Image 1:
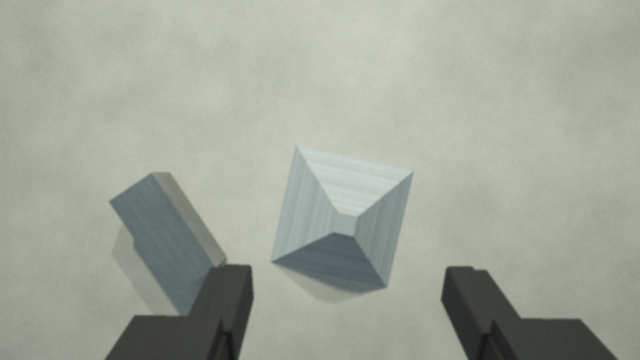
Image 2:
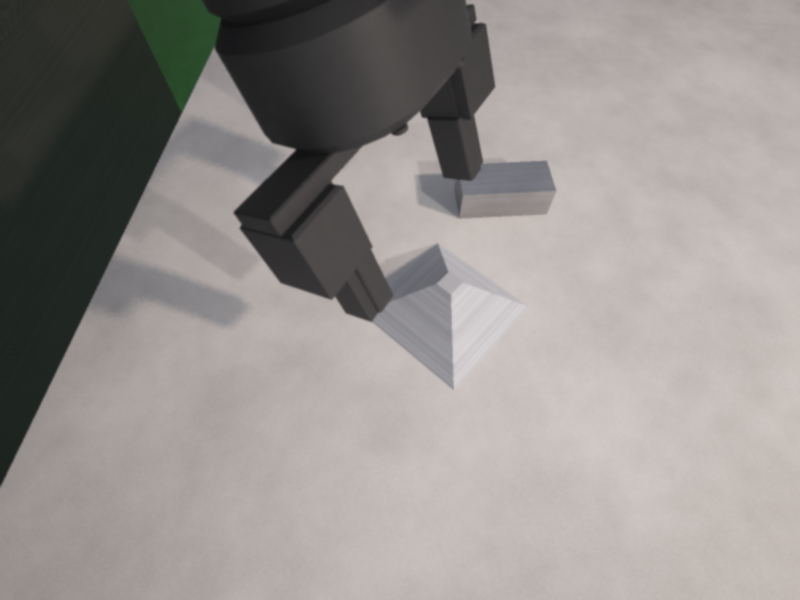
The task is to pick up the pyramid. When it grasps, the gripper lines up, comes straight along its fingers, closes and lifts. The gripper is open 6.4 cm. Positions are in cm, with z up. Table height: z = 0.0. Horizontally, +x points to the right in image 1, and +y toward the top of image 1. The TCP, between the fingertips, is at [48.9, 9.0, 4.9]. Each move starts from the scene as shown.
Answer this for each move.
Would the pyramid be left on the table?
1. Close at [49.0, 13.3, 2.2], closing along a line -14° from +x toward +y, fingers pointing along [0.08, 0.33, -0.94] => Yes
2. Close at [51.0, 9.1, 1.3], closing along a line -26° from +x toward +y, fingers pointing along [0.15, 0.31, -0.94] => Yes
